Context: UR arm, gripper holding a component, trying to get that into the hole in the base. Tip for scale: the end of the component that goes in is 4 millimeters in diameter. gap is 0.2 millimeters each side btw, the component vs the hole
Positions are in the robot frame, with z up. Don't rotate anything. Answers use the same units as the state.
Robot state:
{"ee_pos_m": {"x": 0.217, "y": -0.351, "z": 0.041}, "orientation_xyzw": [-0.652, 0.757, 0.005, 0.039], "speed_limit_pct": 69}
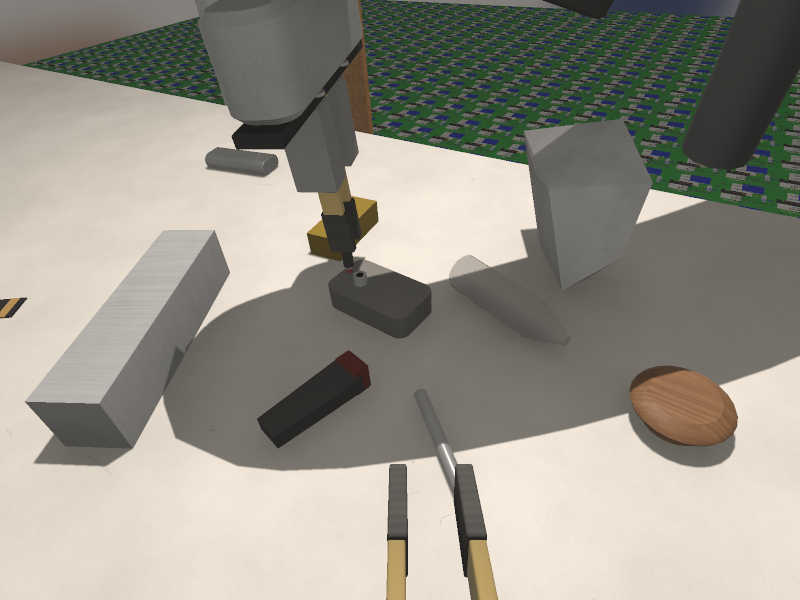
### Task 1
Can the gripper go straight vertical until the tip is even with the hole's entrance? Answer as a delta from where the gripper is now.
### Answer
{"x": 0.000, "y": 0.000, "z": 0.000}
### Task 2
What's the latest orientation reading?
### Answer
[-0.652, 0.757, 0.005, 0.039]
